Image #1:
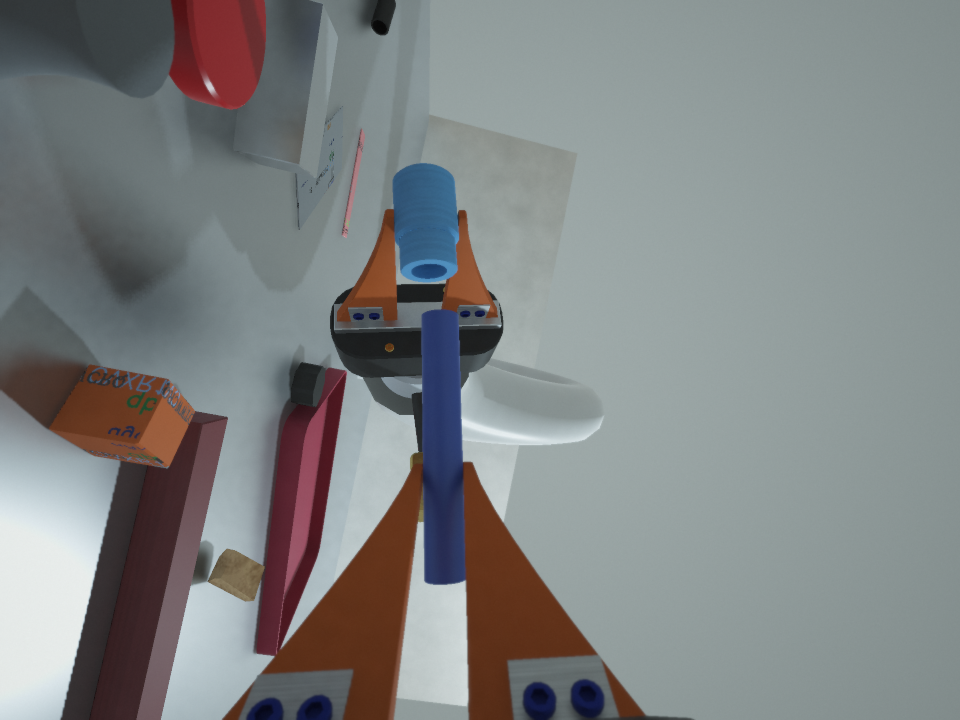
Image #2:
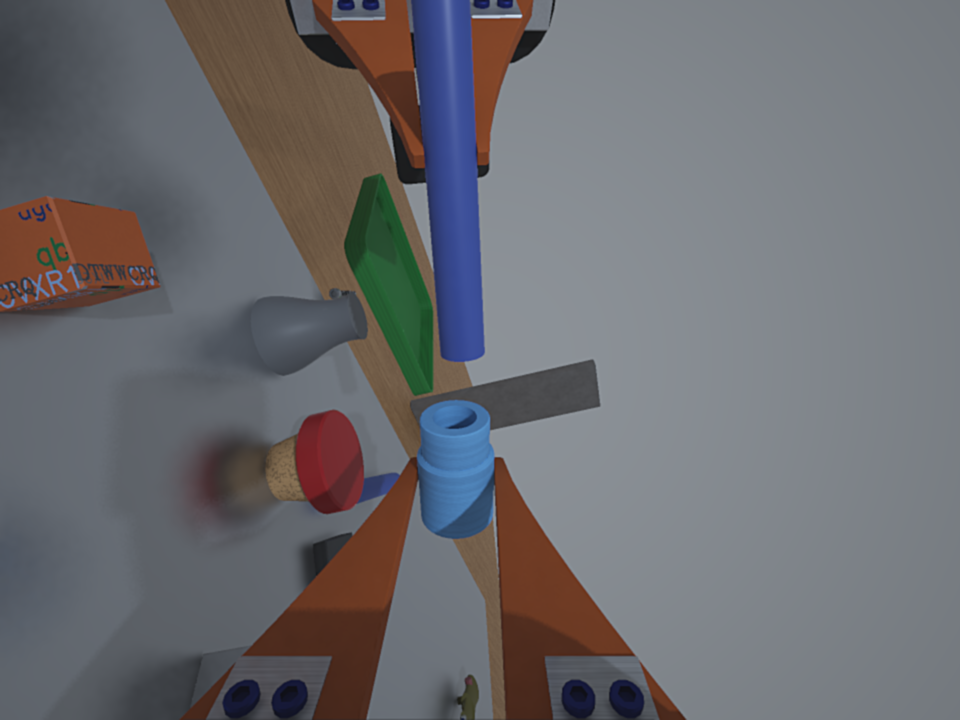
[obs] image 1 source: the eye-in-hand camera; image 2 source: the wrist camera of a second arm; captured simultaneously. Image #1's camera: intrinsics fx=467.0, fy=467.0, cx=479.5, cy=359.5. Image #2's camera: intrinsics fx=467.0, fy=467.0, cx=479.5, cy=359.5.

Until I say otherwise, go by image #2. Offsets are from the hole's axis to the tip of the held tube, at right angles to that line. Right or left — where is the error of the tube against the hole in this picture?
Right
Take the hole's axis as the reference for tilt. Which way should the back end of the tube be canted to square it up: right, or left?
It should be canted right.
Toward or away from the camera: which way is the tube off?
Away from the camera
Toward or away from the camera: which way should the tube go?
Toward the camera
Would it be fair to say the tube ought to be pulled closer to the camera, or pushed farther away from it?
pulled
